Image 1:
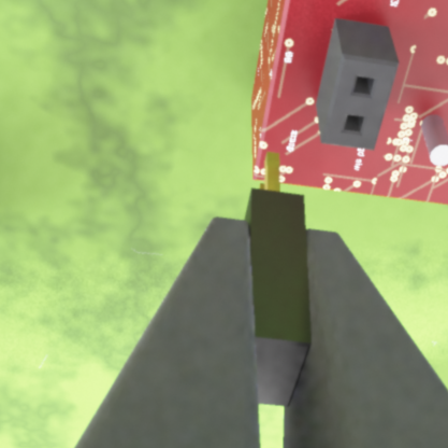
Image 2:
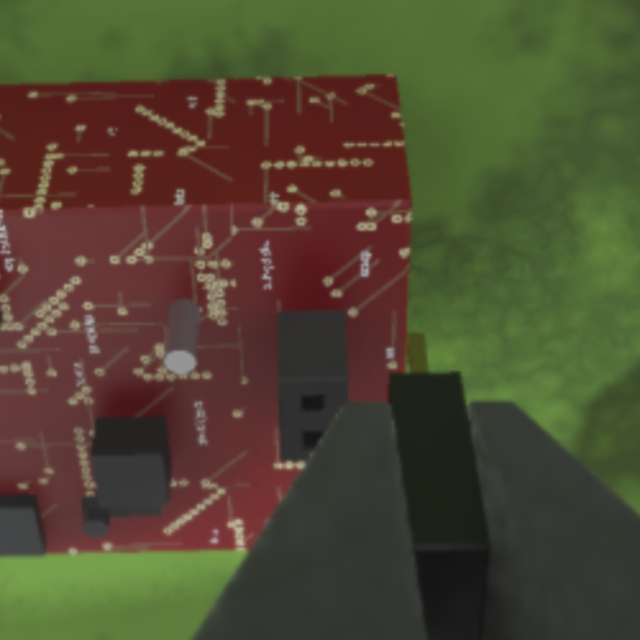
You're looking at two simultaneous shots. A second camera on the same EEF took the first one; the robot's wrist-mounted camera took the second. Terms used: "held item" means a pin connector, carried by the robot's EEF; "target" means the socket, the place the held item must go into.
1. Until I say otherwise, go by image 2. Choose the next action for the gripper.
Tilt the pin connector's rear end 8° further from the camera, pivoting on its tip. Shift the pin connector 10 mm to the left and 9 mm further from the camera. Then slide it straight in.

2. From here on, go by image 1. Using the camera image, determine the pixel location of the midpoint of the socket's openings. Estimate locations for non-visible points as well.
(359, 105)

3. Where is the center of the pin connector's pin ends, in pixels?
(268, 172)

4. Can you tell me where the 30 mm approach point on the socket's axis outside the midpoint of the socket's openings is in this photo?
(391, 265)

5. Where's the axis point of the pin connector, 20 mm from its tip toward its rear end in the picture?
(269, 295)

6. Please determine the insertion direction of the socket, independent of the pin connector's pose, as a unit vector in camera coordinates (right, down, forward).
[-0.04, -0.68, 0.73]

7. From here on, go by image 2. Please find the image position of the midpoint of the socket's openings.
(313, 423)

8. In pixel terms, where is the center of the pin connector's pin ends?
(414, 362)

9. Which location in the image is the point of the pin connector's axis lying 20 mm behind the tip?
(432, 505)

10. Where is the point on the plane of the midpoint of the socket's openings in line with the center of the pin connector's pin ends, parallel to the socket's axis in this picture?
(412, 348)

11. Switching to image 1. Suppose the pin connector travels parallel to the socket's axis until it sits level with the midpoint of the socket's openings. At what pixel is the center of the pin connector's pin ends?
(268, 164)
